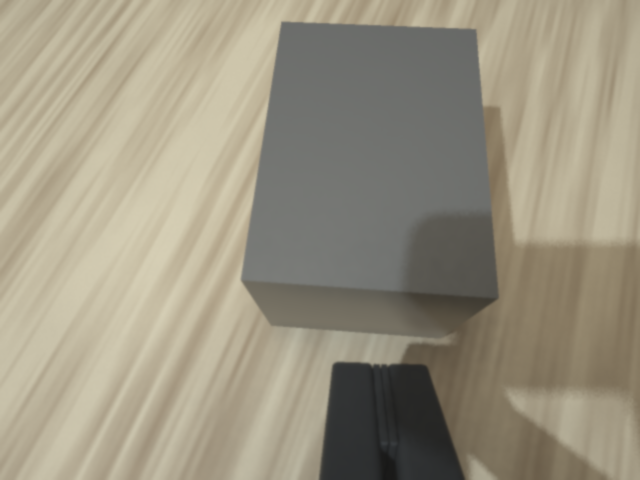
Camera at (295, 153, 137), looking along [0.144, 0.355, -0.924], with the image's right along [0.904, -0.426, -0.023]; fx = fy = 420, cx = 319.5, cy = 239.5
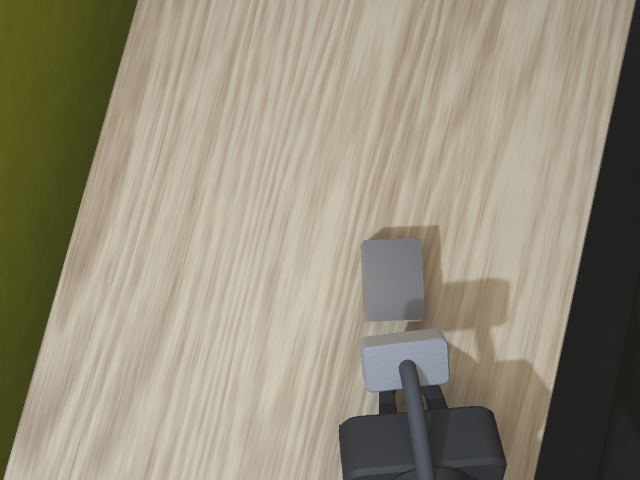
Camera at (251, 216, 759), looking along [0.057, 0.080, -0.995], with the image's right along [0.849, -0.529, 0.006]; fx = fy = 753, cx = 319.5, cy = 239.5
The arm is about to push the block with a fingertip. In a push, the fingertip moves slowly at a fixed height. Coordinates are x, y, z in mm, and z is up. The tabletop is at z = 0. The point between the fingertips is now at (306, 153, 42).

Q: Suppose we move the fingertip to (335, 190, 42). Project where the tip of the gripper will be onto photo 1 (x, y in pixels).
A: (411, 197)

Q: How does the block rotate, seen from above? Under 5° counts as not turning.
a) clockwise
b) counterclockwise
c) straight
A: b
